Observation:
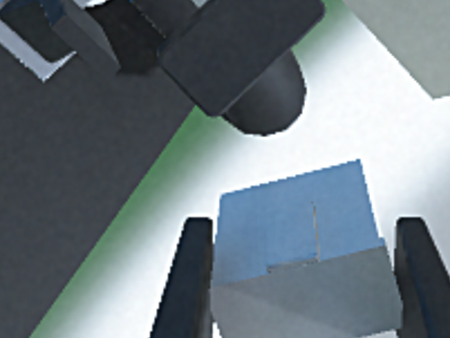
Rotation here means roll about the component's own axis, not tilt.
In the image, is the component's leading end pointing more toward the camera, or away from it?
Away
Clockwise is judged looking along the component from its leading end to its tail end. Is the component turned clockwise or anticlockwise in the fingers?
Clockwise
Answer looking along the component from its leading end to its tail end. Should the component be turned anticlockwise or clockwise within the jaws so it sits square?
Anticlockwise
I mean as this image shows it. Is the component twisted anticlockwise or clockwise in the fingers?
Anticlockwise
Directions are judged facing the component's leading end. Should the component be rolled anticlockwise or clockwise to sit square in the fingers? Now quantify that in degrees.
16° anticlockwise
